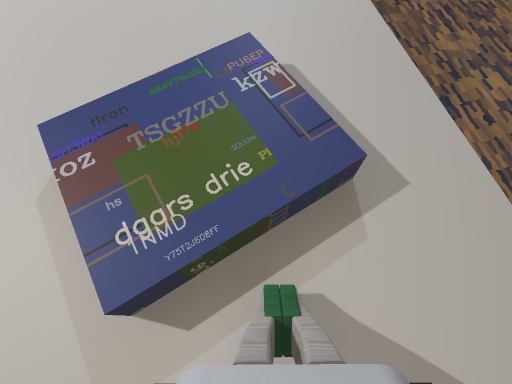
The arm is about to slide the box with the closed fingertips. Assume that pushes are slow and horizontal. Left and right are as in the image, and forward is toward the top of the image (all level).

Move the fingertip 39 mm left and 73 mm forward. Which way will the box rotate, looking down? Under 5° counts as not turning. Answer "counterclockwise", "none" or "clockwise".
none

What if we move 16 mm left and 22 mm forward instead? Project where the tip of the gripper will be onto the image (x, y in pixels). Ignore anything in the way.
(253, 267)
